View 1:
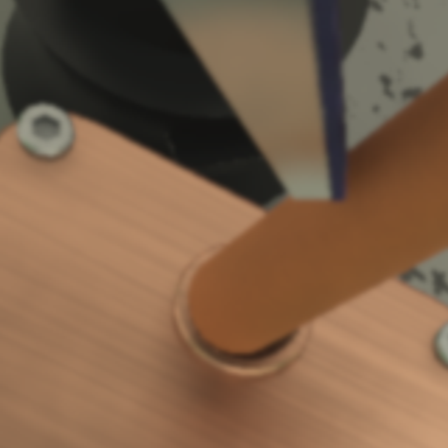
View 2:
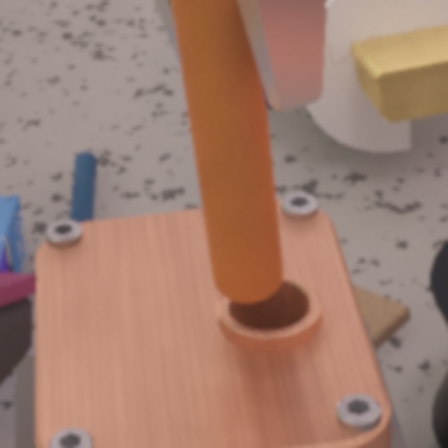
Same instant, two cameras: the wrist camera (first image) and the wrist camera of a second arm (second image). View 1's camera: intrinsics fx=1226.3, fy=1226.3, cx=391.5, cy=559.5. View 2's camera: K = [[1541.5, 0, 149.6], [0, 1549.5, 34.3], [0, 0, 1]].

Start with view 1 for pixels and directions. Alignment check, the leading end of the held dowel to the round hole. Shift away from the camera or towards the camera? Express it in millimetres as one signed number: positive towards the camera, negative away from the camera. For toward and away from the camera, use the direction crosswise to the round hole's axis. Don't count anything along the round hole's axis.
-2.8
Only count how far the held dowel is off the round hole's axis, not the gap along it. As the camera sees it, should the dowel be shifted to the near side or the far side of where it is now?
the far side
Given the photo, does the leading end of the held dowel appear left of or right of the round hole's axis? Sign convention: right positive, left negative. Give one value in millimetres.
-1.4
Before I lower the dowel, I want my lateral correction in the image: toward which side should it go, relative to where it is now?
The right.
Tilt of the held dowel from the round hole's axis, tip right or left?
left
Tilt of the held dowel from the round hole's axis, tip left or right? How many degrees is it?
left, 15 degrees
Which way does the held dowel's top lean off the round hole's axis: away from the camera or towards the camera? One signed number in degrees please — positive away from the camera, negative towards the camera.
-5
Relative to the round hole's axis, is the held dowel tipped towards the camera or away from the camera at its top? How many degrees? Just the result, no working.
towards, 5 degrees
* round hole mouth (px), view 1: (246, 306)
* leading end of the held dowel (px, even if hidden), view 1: (233, 305)
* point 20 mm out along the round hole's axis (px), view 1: (274, 227)
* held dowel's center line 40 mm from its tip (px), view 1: (397, 199)
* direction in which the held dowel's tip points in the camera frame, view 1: [-0.47, 0.05, 0.88]
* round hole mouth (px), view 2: (269, 303)
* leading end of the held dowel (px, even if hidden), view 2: (248, 277)
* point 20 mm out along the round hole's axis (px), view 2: (262, 200)
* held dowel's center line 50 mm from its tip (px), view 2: (220, 54)
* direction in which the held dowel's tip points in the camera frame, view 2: [0.12, 0.73, 0.67]
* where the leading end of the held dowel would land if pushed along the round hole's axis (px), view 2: (250, 301)
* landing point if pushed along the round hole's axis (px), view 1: (227, 322)
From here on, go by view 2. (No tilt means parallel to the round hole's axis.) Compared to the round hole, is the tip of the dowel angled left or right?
Right.
